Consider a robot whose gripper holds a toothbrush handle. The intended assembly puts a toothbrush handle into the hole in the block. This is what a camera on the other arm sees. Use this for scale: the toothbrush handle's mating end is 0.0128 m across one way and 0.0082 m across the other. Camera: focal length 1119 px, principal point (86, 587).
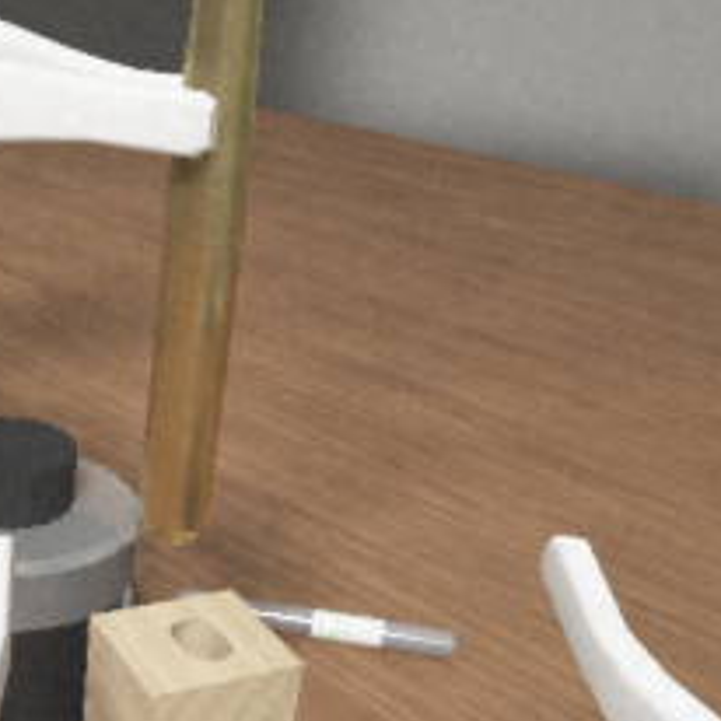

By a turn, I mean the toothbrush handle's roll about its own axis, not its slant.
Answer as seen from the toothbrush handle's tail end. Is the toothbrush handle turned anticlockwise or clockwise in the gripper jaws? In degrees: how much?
Clockwise, 13°
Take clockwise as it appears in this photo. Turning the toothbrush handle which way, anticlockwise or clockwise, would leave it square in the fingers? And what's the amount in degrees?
Anticlockwise, 13°
